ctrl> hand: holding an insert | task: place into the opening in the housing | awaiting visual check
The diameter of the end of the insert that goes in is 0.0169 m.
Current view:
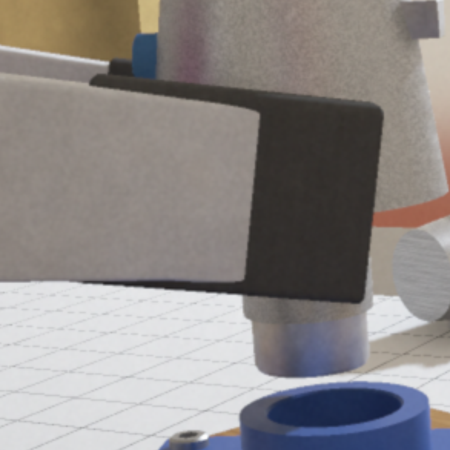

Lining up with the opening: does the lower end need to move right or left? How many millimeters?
3 mm right
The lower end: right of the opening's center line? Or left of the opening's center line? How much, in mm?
3 mm left
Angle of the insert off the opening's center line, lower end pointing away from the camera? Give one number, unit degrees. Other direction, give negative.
0
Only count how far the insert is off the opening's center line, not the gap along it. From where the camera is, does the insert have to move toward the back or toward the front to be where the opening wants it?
front
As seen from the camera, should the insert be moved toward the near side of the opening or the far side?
near
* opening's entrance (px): (334, 406)
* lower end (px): (312, 363)
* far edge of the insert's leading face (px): (312, 351)
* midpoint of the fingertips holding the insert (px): (345, 178)
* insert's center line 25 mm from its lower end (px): (300, 196)
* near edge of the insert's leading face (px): (313, 377)
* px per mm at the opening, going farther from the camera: 1.9
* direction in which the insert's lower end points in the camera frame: [0.05, 0.98, 0.17]
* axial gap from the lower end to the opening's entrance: 5 mm
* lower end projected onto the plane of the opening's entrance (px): (315, 396)
